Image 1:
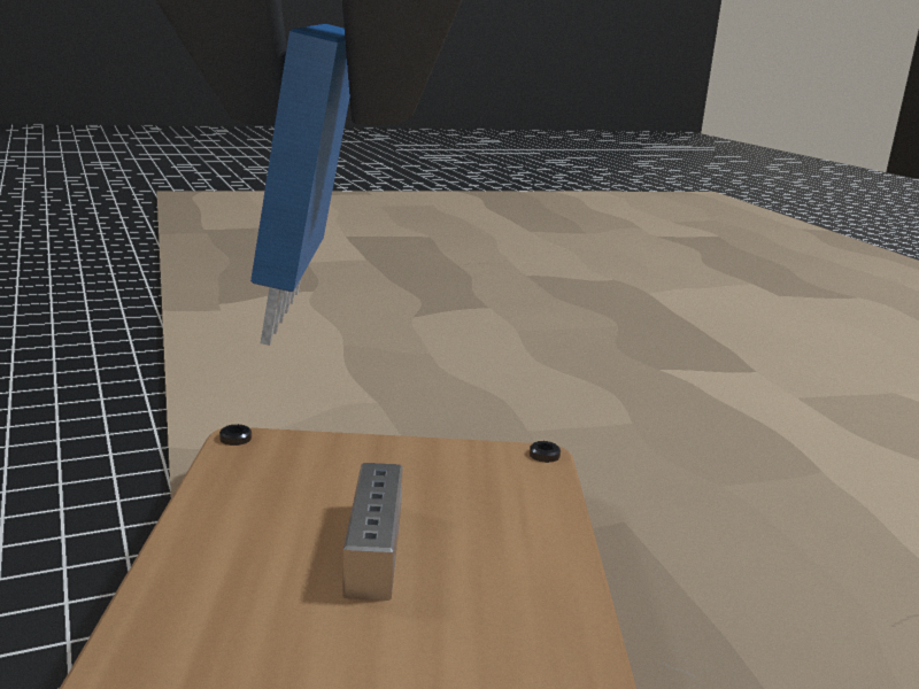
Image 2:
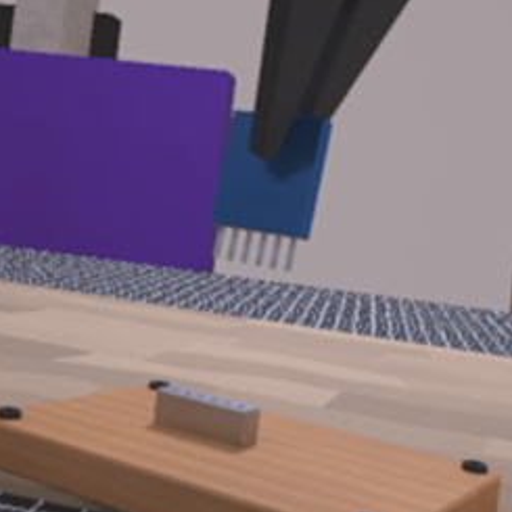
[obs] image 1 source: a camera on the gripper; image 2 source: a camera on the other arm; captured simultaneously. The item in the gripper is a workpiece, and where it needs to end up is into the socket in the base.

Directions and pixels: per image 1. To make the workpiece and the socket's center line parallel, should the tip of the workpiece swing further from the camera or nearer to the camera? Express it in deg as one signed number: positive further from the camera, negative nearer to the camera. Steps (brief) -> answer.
If it were straight, the workpiece would be seen about 71° from end-on
It's seen about 69° from end-on
Its upper end leans 71 - 69 = 2° nearer to the camera, so its tip points further from the camera
=> -2
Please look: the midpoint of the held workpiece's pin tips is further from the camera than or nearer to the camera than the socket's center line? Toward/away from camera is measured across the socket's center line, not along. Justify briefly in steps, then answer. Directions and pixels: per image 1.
Image 1: tip at (280, 316), socket at (375, 501)
Image 2: tip at (250, 264), socket at (208, 397)
Let g be the gap along the axis, d the offset away from image 1's camera, and s the offset to the right in image 1
s ≈ -12.5 mm
In image 1 it looks 21.2 mm out along the axis: 0.86 g + 0.51 d + 0.03 s = 21.2
In image 2 it looks 5.7 mm across the axis (right is positive): -0.91 d + 0.42 s = 5.7
Solving: g = 32.2 mm, d = -12.0 mm
=> Nearer
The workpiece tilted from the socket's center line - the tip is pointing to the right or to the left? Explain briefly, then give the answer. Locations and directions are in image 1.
Tip at (280, 316)
30 mm back along its center line: (325, 53)
If it were straight, that would be at (278, 46)
The difference has a component of 47.6 px to the right
At about 9.65 px/mm, that's 47.6 / 9.65 = 4.9 mm
Its upper end leans asin(4.9 / 30) = 9° that way, so its tip points to the left
=> Left
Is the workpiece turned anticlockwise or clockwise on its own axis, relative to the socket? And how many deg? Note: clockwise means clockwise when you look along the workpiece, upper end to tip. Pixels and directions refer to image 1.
0 degrees
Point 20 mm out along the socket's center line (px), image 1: (380, 373)
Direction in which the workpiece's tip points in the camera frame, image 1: [-0.23, 0.91, 0.35]
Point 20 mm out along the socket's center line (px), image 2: (218, 309)
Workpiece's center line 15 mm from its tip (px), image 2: (265, 194)
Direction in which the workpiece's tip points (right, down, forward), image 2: [-0.22, 0.96, -0.16]
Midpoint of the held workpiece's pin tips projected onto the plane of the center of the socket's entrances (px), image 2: (233, 417)
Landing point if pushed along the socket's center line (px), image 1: (282, 550)
